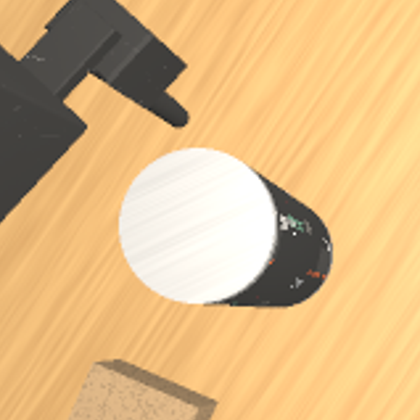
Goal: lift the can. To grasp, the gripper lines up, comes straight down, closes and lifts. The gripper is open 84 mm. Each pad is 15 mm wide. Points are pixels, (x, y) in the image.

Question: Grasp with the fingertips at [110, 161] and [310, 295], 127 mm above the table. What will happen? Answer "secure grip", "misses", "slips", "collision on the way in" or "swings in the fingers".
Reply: secure grip
